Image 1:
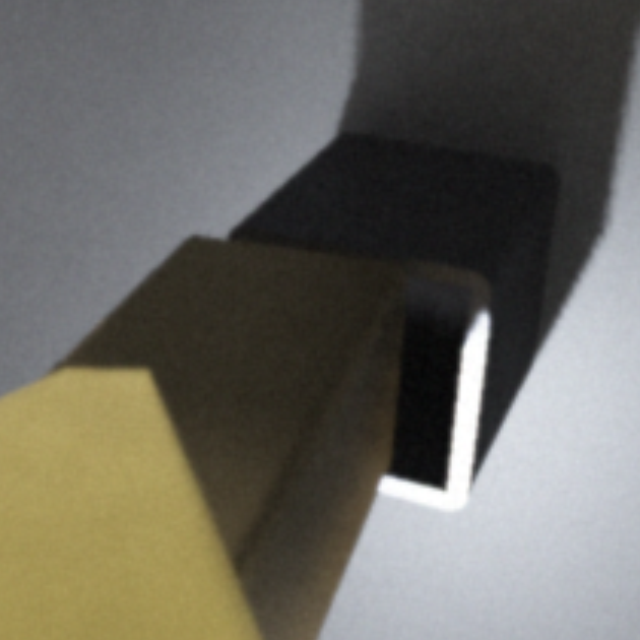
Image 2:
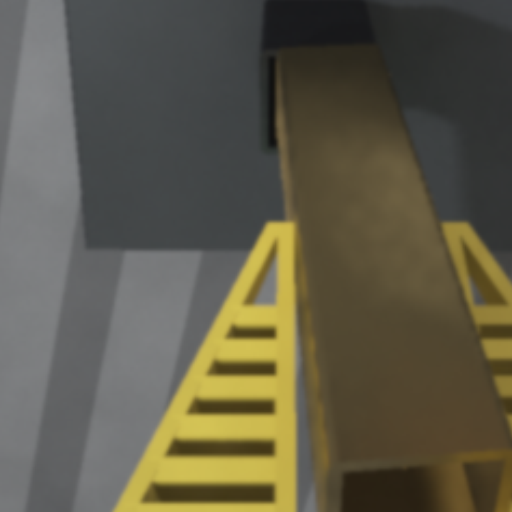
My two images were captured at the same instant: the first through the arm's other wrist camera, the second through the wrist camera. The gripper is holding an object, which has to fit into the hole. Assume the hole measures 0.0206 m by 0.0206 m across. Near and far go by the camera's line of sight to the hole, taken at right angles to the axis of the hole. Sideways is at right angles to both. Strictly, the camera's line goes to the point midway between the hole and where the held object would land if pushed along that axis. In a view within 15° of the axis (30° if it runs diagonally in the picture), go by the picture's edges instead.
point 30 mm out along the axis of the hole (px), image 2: (326, 196)
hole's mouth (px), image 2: (318, 103)
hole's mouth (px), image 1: (346, 369)
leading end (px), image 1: (286, 355)
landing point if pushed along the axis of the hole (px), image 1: (297, 341)
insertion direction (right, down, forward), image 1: [0.44, -0.41, 0.80]
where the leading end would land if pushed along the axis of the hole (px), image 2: (327, 82)
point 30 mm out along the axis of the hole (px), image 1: (200, 562)
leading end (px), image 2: (328, 89)
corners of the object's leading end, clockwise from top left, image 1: (181, 232), (410, 265), (389, 475), (176, 434)
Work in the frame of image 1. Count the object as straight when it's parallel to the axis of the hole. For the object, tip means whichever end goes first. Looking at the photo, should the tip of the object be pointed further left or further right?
It should be pointed further right.
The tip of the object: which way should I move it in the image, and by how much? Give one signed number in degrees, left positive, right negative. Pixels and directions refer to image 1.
-4°
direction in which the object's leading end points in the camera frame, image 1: [0.33, -0.36, 0.87]
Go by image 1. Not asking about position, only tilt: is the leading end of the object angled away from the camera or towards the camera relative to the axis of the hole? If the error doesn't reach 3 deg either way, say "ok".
away
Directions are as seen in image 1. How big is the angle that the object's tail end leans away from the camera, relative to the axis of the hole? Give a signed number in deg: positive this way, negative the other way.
-7
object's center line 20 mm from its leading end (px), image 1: (215, 462)
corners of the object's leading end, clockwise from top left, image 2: (276, 47), (381, 43), (376, 128), (277, 132)
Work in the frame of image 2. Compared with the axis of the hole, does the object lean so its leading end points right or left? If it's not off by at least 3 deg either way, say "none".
left
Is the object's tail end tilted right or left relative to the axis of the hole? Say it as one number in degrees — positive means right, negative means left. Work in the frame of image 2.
4
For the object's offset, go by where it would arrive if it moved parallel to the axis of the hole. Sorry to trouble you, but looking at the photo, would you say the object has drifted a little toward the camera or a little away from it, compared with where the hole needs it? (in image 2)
toward
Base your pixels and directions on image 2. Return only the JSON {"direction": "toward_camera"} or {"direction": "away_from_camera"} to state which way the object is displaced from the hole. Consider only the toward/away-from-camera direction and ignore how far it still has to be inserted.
{"direction": "toward_camera"}
